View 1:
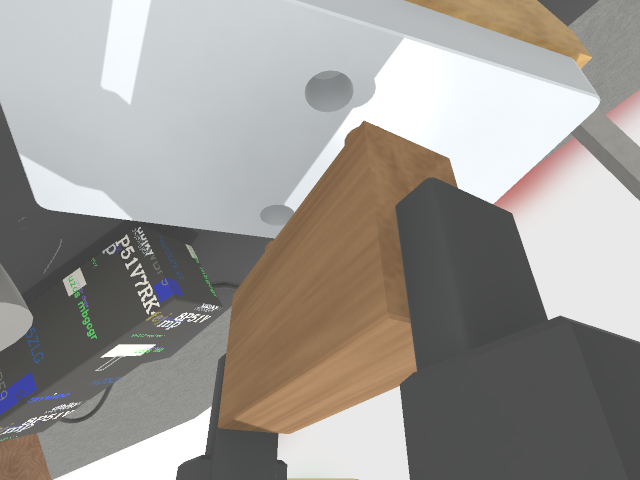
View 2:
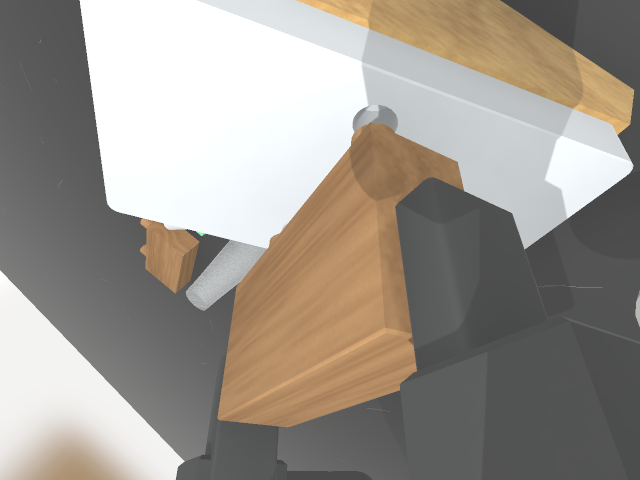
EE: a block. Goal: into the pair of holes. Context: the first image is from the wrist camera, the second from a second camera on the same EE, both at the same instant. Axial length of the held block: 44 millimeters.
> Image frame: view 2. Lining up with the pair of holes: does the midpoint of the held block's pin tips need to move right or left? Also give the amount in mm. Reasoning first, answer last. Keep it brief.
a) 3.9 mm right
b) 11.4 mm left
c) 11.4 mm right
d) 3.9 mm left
Leading end at (322, 197), pair of holes at (339, 186)
Gap along the axis ≈ 8.0 mm
Pushed straight in, it lands at (324, 173)
Its miss has a component of 15.7 px left
Scale that way ≈ 4.03 px/mm
Offset = 15.7 / 4.03 = 3.9 mm
Final answer: a

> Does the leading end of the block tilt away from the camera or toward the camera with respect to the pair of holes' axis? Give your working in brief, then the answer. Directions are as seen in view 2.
If it were straight, the block would be seen about 48° from end-on
It's seen about 51° from end-on
Its back end leans 51 - 48 = 3° away from the camera, so its leading end points toward the camera
Final answer: toward

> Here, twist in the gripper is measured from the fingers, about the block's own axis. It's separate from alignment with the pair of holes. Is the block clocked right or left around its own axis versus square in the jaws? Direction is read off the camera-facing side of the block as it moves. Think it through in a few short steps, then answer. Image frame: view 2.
Across its leading end, its midline runs from (306, 192) to (338, 203)
Square in the fingers, that would run from (306, 191) to (338, 203)
So it's rolled about 2° left
Final answer: left

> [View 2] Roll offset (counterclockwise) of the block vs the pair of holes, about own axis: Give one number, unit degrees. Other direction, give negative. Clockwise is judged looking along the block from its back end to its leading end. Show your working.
Across its leading end, its midline runs from (306, 192) to (338, 203)
Matched to the pair of holes, that would run from (305, 193) to (339, 201)
So it's rolled about 9° clockwise
Final answer: -9

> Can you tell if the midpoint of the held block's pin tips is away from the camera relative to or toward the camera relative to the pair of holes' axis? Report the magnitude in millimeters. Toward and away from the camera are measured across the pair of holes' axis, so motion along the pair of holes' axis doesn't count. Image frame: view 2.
toward, 4.3 mm

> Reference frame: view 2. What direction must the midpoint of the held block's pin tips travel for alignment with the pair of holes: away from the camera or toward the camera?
away

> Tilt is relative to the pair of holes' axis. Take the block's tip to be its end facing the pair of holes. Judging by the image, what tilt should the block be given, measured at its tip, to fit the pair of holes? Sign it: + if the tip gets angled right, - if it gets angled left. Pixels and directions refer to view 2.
3°

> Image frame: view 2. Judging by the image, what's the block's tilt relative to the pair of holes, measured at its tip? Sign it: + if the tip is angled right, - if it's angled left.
-3°

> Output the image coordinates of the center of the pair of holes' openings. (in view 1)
(299, 164)

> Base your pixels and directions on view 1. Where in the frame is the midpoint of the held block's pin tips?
(317, 201)

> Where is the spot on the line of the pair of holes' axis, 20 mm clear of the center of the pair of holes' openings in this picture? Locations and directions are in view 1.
(303, 234)

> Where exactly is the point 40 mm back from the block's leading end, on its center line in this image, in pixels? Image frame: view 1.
(320, 371)

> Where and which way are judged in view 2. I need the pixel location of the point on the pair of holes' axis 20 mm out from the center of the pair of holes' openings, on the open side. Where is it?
(335, 252)

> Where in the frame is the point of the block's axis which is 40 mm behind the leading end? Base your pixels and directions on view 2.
(319, 372)

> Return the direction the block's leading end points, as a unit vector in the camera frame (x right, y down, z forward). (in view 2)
[0.02, -0.84, 0.55]

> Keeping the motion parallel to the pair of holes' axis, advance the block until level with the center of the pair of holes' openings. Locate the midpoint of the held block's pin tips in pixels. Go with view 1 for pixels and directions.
(315, 176)

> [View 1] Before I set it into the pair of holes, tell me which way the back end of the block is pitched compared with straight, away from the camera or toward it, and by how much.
Toward the camera by 3°

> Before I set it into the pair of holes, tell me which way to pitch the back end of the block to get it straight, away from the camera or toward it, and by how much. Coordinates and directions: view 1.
Away from the camera by 3°
